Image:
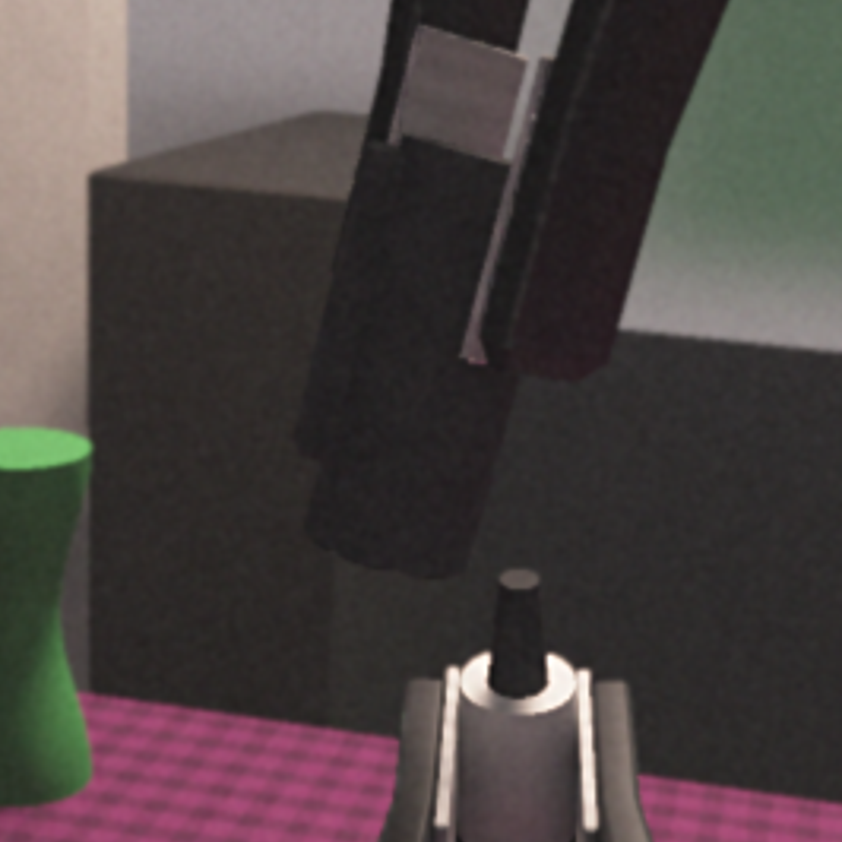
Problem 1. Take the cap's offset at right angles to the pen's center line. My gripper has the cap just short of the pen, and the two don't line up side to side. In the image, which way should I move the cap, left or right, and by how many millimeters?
Right, 10.4 mm

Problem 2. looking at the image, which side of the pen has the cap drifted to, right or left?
left

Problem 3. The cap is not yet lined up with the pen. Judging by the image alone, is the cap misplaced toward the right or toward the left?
Toward the left

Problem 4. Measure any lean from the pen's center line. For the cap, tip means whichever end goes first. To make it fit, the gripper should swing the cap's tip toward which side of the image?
Right

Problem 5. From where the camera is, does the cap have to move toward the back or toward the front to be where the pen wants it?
front

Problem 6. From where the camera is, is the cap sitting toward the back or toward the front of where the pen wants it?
back

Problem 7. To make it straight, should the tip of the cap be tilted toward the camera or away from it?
The tip should be tilted 15° away from the camera.

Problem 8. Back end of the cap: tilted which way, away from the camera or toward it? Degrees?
Away from the camera, 15°
